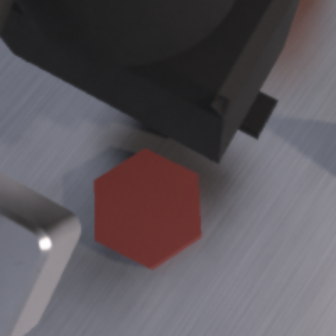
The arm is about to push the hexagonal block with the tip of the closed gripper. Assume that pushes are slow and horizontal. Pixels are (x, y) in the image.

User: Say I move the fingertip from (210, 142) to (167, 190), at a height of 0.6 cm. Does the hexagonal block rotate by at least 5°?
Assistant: No.
